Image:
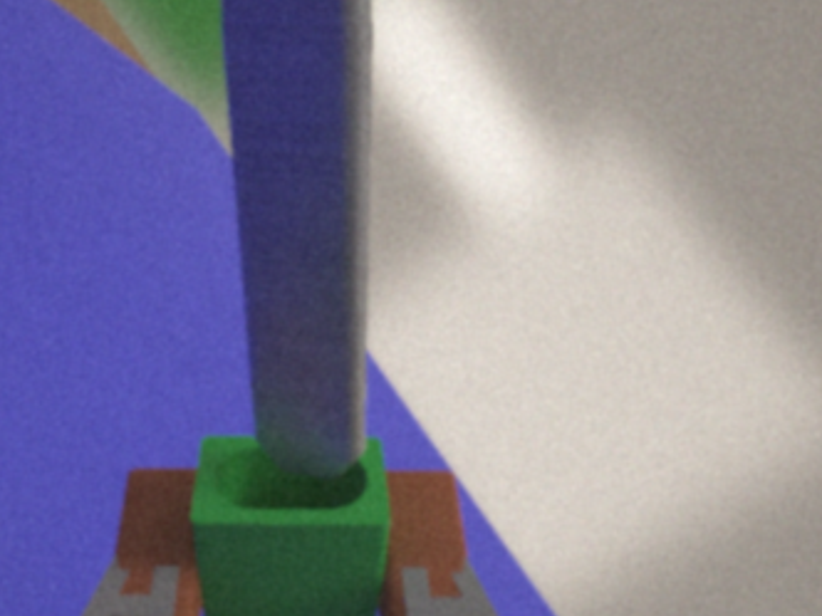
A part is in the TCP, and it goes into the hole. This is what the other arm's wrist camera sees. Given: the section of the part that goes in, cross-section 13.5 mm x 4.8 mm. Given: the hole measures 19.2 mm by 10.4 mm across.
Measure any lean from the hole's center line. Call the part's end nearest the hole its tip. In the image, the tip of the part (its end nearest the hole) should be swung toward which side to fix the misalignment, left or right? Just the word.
left
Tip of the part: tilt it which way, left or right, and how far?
2° to the left
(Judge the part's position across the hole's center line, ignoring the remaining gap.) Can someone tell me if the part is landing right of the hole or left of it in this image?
It's landing right of it.
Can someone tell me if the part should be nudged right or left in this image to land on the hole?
It should be nudged left.
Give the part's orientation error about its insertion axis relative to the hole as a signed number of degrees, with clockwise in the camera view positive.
17°
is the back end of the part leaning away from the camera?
yes
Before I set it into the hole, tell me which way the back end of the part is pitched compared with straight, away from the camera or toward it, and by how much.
Away from the camera by 6°
